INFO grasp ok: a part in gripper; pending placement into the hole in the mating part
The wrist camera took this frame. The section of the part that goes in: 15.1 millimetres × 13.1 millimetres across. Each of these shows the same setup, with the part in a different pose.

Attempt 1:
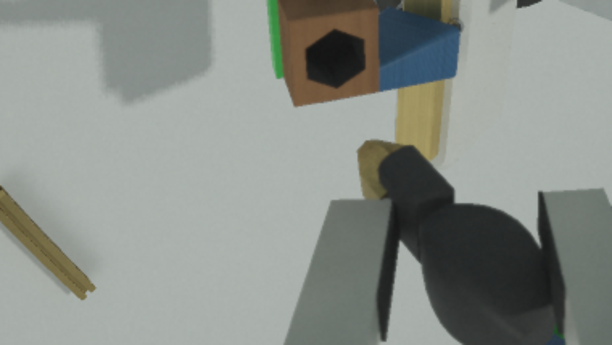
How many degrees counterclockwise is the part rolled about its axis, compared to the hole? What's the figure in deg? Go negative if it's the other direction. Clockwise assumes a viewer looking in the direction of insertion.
8

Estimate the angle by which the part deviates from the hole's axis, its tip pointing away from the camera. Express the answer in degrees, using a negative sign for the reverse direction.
-11

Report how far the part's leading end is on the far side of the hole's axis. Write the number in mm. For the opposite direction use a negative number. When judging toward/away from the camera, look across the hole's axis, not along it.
14
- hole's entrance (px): (335, 59)
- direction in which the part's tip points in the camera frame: [-0.57, -0.50, 0.65]

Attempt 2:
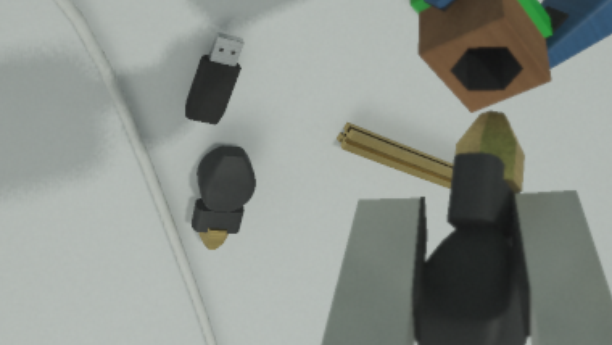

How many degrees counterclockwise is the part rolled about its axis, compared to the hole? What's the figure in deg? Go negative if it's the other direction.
-13

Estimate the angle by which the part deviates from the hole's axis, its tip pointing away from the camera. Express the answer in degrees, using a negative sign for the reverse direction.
-16

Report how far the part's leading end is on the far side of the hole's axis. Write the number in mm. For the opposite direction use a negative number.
5
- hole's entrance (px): (486, 69)
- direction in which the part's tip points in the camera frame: [0.13, -0.86, 0.50]

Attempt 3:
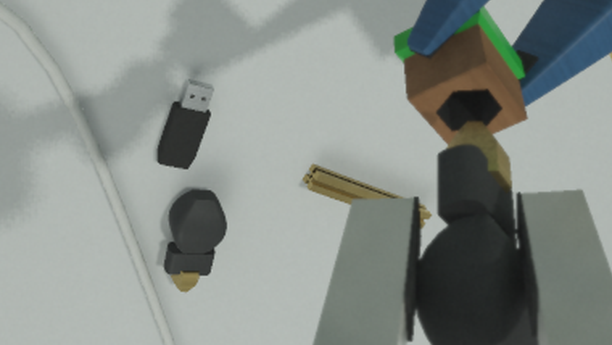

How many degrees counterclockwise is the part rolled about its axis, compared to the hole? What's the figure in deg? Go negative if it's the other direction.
-2

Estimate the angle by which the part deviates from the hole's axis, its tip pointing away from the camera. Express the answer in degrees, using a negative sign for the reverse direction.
-2

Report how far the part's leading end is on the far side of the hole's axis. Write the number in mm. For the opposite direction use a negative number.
-5
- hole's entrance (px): (469, 110)
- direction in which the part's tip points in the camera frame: [0.01, -0.68, 0.73]

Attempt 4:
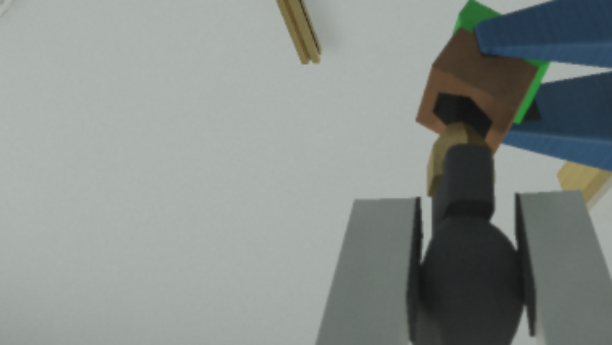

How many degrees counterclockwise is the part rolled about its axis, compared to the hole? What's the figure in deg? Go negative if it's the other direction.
2

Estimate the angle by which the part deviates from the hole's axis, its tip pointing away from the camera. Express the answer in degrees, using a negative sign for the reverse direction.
10

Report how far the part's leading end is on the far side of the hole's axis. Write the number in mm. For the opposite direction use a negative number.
-2
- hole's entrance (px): (461, 116)
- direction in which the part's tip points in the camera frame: [0.01, -0.68, 0.73]

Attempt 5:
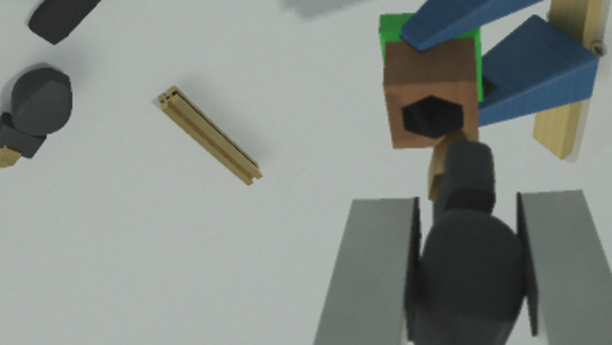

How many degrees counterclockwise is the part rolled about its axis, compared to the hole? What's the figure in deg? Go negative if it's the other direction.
-14

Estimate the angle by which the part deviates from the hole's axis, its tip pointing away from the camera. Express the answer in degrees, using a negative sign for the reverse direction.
9

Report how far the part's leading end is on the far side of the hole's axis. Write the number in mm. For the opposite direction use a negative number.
1
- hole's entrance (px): (433, 118)
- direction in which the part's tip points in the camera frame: [0.01, -0.56, 0.83]

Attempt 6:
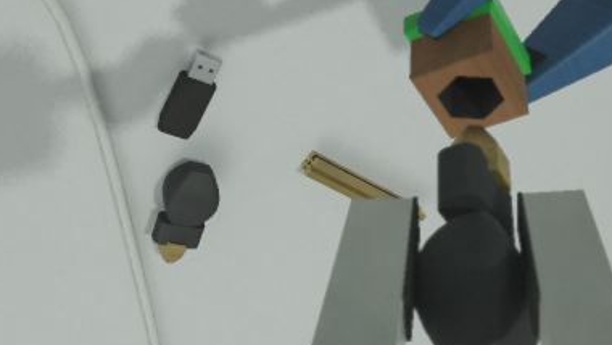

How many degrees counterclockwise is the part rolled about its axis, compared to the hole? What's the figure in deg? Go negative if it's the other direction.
0

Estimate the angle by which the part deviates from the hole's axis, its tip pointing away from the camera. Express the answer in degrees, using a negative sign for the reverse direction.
0

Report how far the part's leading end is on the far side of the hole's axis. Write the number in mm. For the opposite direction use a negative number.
0
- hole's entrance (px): (470, 98)
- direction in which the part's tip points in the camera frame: [0.02, -0.63, 0.78]

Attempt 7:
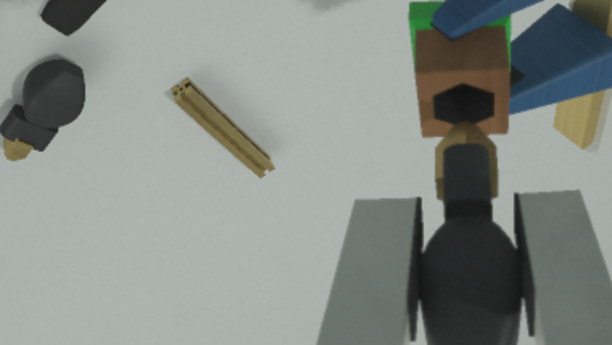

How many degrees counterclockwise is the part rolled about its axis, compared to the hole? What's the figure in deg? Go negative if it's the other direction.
0

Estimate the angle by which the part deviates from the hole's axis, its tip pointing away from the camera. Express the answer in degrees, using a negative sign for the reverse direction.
0

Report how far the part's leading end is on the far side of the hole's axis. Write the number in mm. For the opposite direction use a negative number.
0
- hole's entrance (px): (463, 106)
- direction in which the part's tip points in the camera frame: [0.01, -0.68, 0.73]

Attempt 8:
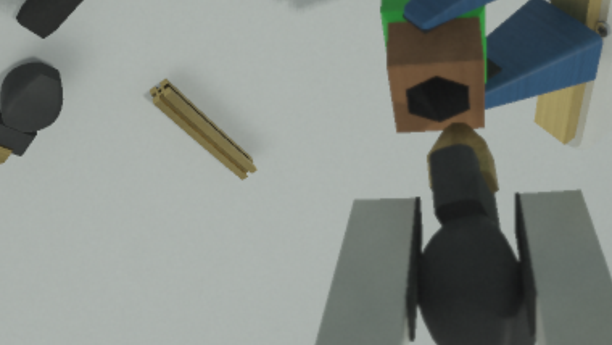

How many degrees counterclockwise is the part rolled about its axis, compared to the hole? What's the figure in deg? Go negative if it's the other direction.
15

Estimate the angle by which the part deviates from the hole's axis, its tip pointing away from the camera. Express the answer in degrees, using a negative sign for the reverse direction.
0

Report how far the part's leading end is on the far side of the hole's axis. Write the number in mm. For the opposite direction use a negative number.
4
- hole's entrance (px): (438, 99)
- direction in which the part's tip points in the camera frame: [-0.07, -0.68, 0.73]
